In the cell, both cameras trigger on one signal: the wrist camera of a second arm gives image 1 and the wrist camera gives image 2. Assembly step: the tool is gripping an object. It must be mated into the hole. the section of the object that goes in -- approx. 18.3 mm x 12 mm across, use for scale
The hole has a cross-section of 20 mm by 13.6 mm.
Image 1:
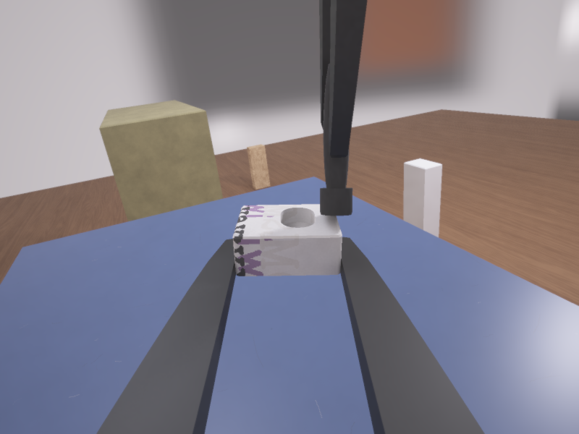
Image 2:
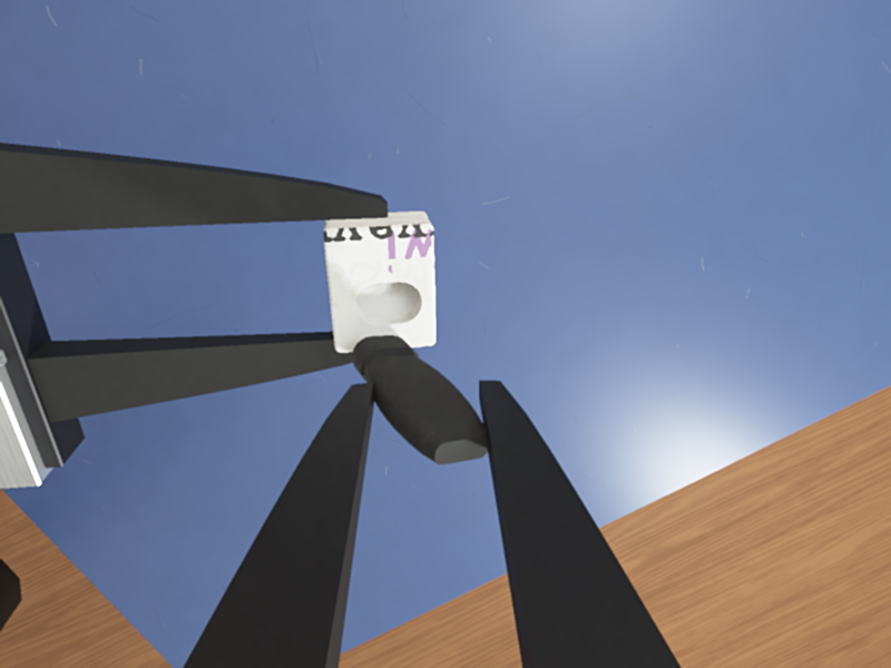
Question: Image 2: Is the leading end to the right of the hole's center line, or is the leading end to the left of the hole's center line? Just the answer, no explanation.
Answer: Left

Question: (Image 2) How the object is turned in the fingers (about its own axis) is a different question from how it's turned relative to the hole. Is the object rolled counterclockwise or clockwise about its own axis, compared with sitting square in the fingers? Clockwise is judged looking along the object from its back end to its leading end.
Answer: Clockwise

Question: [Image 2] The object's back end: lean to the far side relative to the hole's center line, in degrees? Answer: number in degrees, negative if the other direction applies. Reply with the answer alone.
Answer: 2

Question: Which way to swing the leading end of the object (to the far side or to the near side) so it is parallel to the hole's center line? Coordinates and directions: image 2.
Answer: Far side

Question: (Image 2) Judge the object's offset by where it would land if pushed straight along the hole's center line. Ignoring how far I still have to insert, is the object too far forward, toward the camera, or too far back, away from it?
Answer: It's too far back.

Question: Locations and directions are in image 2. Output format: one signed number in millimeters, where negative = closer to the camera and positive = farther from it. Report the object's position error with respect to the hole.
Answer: 14.3

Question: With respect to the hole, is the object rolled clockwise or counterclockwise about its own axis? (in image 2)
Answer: Clockwise

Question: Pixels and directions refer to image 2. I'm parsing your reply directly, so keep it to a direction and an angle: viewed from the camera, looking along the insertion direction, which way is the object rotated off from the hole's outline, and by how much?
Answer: clockwise 10°

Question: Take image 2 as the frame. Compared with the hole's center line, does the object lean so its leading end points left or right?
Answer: Left
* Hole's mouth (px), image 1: x=297, y=216
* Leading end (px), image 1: x=336, y=213
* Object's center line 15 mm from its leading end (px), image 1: x=336, y=174
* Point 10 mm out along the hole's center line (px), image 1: x=297, y=193
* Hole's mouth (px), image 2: x=389, y=303
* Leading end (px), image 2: x=379, y=352
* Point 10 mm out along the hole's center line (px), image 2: x=391, y=317
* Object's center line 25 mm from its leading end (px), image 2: x=412, y=391
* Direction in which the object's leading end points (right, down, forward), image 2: [-0.45, -0.39, 0.80]
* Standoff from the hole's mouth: 2.8 mm
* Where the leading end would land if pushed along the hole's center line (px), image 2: x=378, y=348
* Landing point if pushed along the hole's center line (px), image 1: x=336, y=220
